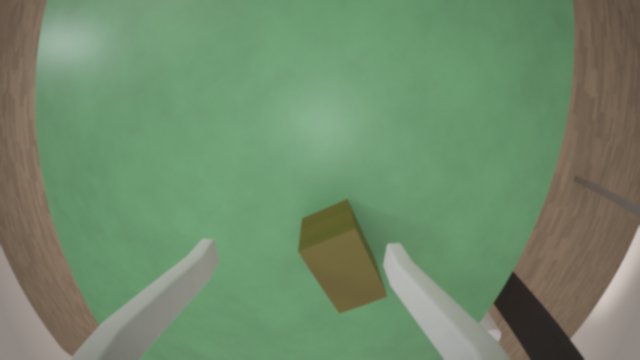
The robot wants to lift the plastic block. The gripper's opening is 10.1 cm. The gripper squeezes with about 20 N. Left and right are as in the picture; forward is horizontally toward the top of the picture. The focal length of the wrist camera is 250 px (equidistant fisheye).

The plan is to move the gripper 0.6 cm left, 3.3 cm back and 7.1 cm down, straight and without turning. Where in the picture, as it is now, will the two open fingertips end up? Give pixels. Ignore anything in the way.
(244, 236) and (355, 238)

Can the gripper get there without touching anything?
No

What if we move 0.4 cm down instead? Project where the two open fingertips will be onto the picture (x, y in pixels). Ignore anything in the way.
(219, 248) and (383, 252)

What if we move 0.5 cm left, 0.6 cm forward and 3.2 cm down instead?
(224, 218) and (368, 221)
